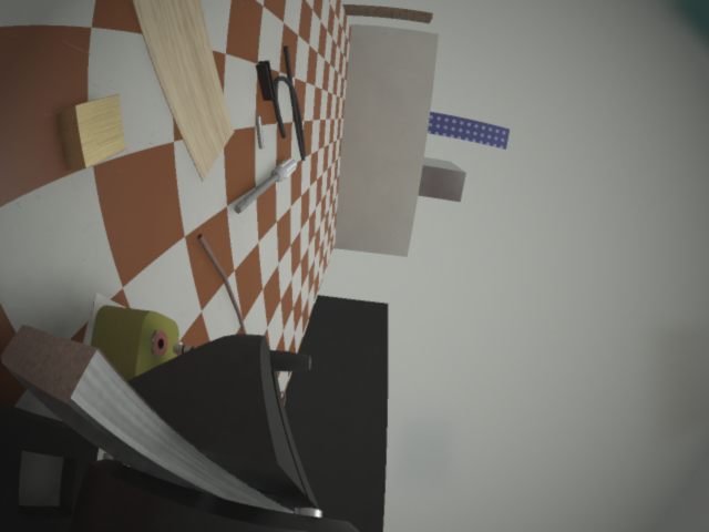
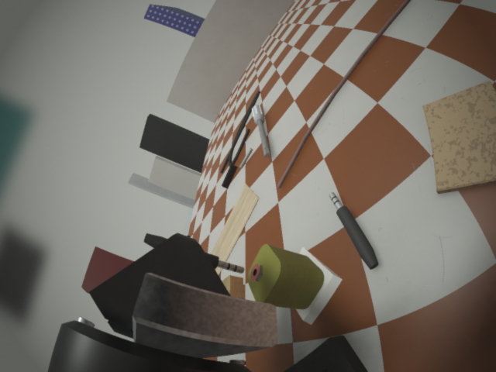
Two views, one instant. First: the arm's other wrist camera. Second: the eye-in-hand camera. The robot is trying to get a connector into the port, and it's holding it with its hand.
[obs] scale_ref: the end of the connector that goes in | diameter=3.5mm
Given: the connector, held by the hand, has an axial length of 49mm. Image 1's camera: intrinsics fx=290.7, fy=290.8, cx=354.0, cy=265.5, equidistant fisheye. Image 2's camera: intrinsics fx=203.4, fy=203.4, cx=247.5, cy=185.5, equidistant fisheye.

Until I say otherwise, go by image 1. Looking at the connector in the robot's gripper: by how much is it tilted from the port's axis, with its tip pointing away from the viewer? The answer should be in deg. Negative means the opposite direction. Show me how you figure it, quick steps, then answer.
If it were straight, the connector would be seen about 56° from end-on
It's seen about 56° from end-on
Its tail end leans 56 - 56 = 0°
Answer: 0
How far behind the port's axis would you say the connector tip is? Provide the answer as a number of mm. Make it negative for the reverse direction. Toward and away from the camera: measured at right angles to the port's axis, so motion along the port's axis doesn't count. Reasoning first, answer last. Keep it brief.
Image 1: tip at (174, 348), port at (160, 343)
Image 2: tip at (243, 270), port at (254, 272)
Let g be the gap along the axis, d the offset away from image 1's camera, and s the offset downward in image 1
s ≈ 0.9 mm
In image 1 it looks 5.1 mm out along the axis: 0.8 g + 0.6 d = 5.1
In image 2 it looks 0.6 mm across the axis (down is positive): -0.92 d + 0.39 s = 0.6
Solving: g = 6.6 mm, d = -0.3 mm
Answer: -0.3
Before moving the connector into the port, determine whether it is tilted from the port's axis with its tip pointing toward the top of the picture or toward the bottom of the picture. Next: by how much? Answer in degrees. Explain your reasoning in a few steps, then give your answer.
Tip at (174, 348)
30 mm back along its center line: (252, 358)
If it were straight, that would be at (252, 358)
The difference has a component of 0.0 px toward the bottom of the picture
At about 3.12 px/mm, that's 0.0 / 3.12 = 0.0 mm
Its tail end leans asin(0.0 / 30) = 0° that way
Answer: 0 degrees
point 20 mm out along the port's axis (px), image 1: (207, 350)
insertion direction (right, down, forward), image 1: [-1.00, -0.02, 0.00]
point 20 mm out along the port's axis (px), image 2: (217, 262)
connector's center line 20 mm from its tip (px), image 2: (204, 259)
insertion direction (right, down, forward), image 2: [0.89, 0.38, 0.27]
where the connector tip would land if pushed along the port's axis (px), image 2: (255, 273)
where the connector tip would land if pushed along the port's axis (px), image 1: (160, 346)
